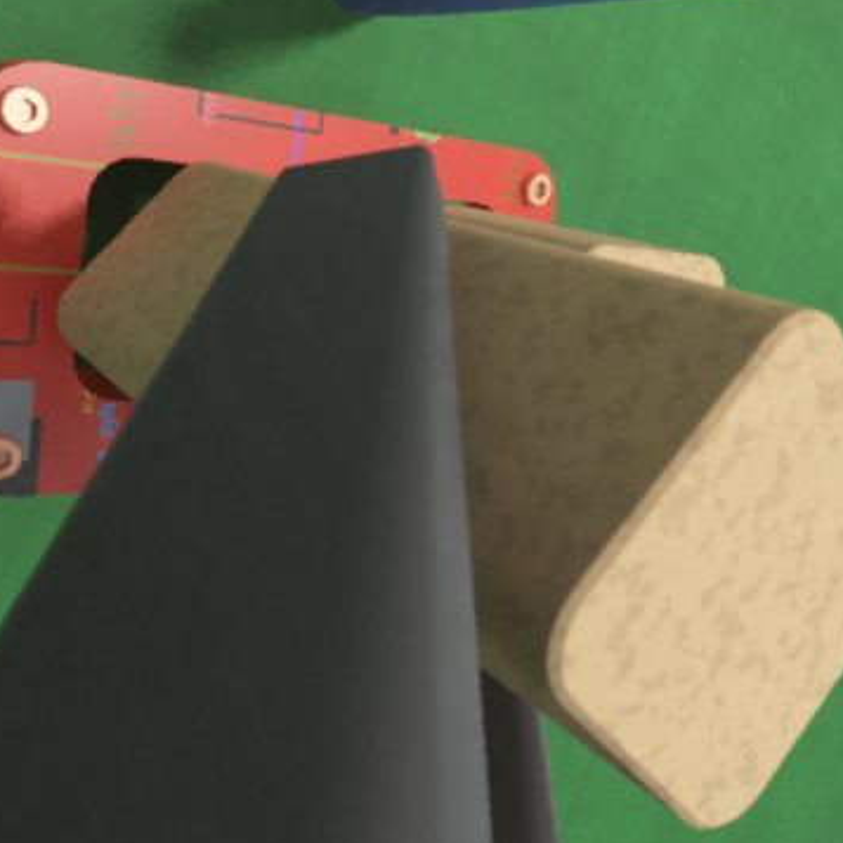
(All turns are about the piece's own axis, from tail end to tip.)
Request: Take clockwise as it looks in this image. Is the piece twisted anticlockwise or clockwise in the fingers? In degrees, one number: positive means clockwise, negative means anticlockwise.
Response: -19
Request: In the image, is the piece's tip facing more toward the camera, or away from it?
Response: Away
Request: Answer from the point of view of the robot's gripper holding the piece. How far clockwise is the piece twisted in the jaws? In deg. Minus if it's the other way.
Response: -19
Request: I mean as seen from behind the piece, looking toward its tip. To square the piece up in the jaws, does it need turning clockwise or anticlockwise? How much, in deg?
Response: Clockwise, 19 degrees
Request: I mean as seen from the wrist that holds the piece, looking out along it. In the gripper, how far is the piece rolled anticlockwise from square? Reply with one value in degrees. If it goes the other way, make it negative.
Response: 19
